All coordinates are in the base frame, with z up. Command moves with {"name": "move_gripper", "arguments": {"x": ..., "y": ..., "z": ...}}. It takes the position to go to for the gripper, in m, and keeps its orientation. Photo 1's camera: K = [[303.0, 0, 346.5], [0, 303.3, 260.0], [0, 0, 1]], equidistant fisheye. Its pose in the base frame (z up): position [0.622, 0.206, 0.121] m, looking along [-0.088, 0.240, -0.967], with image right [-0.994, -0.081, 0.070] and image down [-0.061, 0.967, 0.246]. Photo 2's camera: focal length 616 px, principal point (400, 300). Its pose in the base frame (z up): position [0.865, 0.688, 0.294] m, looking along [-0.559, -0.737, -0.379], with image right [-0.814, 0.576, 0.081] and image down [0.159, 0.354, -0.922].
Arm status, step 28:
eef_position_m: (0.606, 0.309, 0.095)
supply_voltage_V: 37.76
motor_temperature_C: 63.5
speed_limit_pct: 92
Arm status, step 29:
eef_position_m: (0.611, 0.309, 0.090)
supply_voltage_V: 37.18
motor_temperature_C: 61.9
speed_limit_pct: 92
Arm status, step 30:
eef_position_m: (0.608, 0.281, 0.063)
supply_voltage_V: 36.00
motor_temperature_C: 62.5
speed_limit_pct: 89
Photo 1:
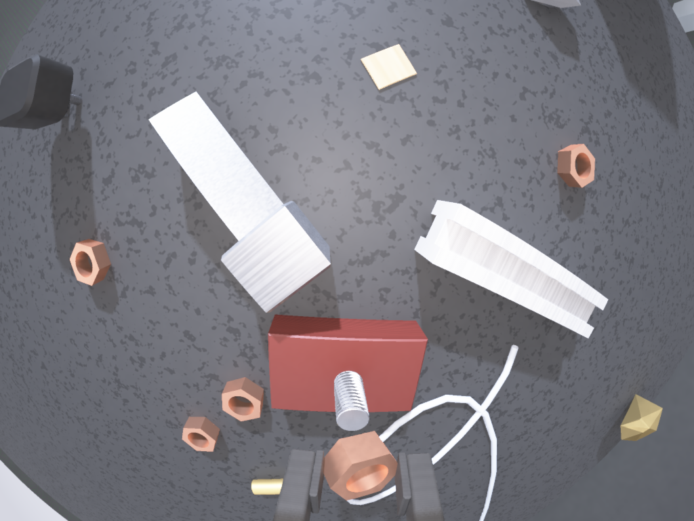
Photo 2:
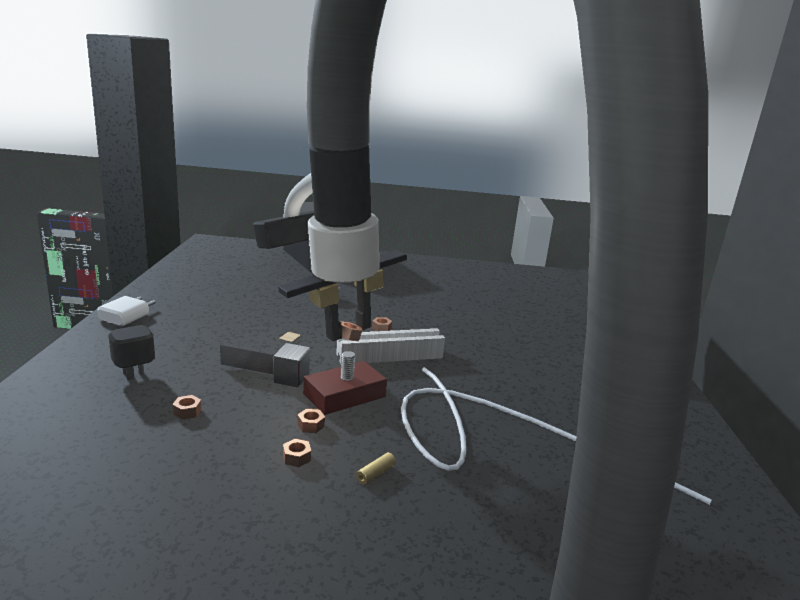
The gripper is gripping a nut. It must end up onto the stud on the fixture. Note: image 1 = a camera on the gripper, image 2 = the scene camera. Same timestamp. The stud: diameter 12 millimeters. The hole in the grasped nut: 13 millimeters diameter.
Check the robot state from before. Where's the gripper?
(0.608, 0.281, 0.063)
